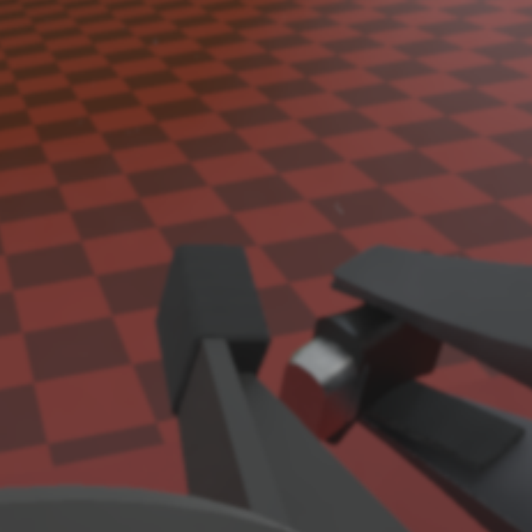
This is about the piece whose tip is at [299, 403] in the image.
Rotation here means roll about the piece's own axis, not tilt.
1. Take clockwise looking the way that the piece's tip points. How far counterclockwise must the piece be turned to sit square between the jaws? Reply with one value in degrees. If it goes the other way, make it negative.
-16
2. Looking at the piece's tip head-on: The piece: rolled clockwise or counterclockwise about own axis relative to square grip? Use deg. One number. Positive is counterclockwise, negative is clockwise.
-16
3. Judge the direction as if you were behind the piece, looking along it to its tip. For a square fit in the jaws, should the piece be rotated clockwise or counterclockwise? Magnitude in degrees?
16° clockwise
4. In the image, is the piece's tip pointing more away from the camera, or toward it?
toward
